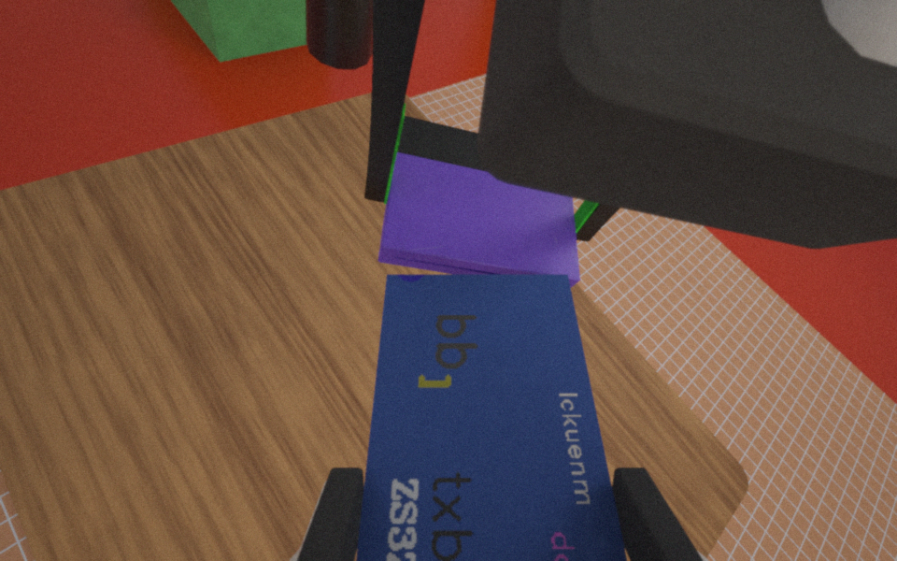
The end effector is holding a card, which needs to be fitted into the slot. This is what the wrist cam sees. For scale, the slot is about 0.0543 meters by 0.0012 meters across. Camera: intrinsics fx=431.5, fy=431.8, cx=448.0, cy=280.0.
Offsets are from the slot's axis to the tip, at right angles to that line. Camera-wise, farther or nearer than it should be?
Nearer
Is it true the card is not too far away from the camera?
Yes
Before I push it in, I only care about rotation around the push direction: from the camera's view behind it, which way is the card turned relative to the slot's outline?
Counterclockwise
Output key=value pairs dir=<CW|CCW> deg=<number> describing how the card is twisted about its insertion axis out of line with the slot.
dir=CCW deg=14.9
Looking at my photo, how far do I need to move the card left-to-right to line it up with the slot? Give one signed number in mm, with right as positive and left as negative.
+1.1 mm
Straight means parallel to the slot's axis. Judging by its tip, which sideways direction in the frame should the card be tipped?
Right
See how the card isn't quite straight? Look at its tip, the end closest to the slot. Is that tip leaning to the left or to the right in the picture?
Left
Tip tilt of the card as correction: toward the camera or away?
As correction, the tip should be tilted 10.5° toward the camera.
